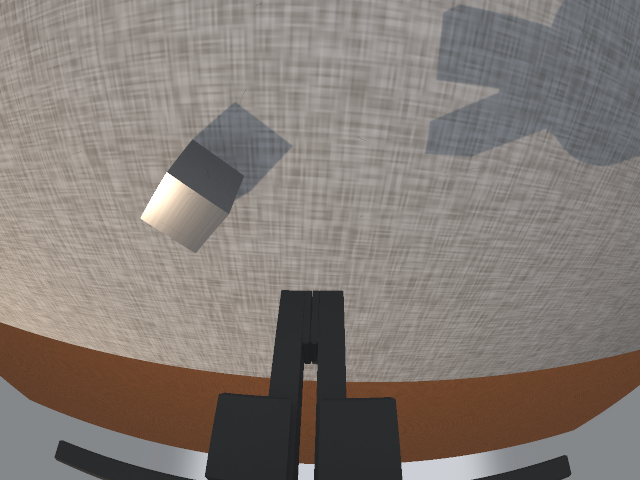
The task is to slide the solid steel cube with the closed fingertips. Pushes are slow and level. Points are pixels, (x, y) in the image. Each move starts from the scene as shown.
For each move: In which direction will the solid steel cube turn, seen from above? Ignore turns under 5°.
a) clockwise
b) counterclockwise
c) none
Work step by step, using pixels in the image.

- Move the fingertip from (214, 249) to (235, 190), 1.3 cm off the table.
Center of mass: (192, 195)
Looking along the push, its line passes 1.6 cm right of the center of mass.
Pushing on the right turns it counterclockwise.
Answer: b

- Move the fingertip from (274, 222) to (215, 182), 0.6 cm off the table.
Center of mass: (192, 195)
Looking along the push, its line passes 0.7 cm right of the center of mass.
Pushing on the right turns it counterclockwise.
Answer: b
